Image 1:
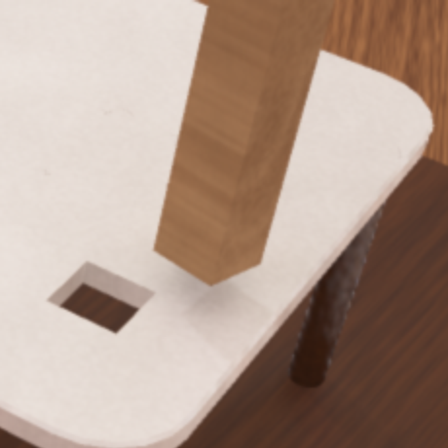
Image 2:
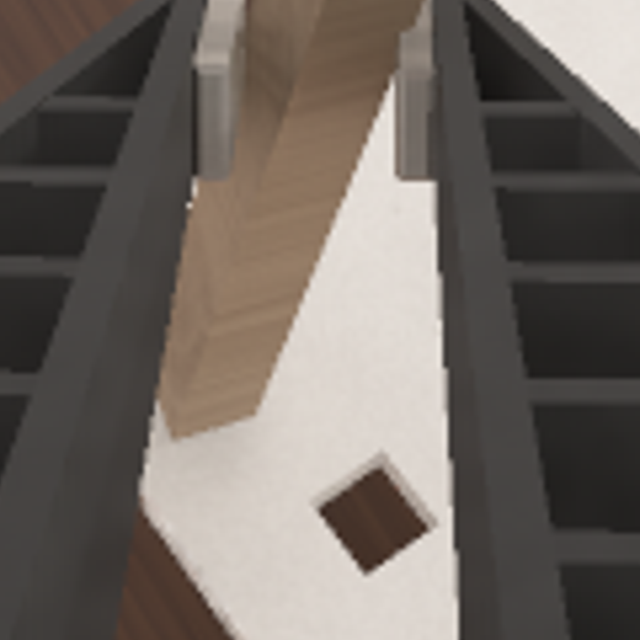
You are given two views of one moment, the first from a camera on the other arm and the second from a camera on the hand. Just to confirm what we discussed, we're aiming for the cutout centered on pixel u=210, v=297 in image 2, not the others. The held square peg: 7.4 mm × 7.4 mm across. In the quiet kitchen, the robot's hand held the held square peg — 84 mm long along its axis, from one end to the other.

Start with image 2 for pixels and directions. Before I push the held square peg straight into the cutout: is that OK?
Not yet. Swing the held square peg's upper end 6° to the left and 4° further from the camera, pivoting on its lower end. Twist it 15° anticlockwise, as seen from its upper end. Move the held square peg 10.3 mm further from the camera. Then guide it straight in.
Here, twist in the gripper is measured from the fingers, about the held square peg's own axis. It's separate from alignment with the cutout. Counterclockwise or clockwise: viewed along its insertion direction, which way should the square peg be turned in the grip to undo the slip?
It should be turned clockwise in the grip.
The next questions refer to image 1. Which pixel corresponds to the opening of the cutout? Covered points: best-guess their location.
[101, 296]
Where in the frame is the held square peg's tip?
[206, 257]
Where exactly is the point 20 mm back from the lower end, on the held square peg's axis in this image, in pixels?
[256, 60]
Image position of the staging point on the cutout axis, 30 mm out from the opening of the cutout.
[154, 9]
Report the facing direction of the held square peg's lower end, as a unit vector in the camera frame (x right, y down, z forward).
[-0.11, 0.75, 0.66]
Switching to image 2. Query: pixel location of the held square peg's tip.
[199, 387]
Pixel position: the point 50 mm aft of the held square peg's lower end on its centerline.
[302, 96]
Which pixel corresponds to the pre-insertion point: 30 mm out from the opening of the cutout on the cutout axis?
[230, 108]
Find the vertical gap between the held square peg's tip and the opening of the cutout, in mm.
3.3 mm
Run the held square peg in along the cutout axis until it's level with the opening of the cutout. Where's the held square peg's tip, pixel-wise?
[198, 405]
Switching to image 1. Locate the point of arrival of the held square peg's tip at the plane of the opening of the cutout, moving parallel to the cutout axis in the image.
[200, 284]
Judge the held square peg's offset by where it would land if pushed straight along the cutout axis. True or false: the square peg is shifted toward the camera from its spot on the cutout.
False
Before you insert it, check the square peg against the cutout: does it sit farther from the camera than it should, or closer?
Farther
